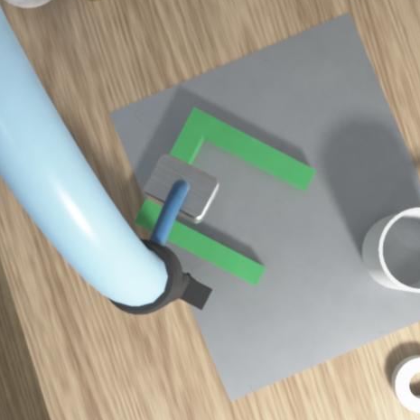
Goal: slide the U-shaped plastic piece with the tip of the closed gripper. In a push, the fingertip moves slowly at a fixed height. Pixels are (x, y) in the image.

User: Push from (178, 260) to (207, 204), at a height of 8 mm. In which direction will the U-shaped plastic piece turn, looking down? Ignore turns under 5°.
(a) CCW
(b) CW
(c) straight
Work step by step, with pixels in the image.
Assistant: In the image, it goes mostly up.
The center of mass is at (212, 191).
The push's line passes through the center of mass.
Pushing up, through the center of mass, slides it with almost no turn.
Answer: c
